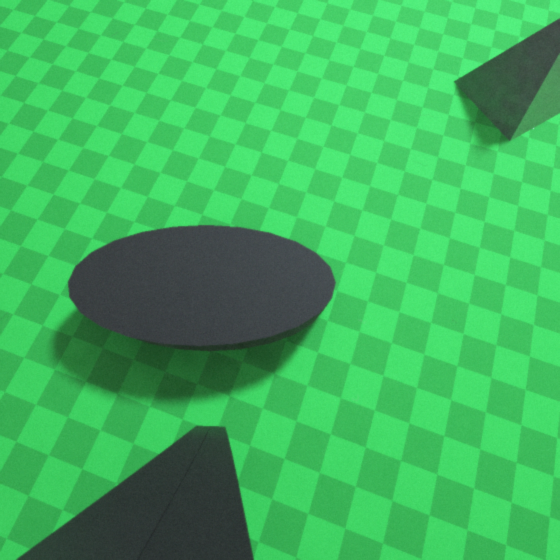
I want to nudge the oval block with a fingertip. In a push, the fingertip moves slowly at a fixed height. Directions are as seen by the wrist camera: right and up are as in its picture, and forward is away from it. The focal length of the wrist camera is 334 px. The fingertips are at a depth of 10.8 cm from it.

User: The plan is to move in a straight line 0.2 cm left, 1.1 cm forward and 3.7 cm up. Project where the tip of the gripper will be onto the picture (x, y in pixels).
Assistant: (211, 312)

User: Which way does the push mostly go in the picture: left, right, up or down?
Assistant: up

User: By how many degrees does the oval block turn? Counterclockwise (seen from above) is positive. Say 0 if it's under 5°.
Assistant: 0
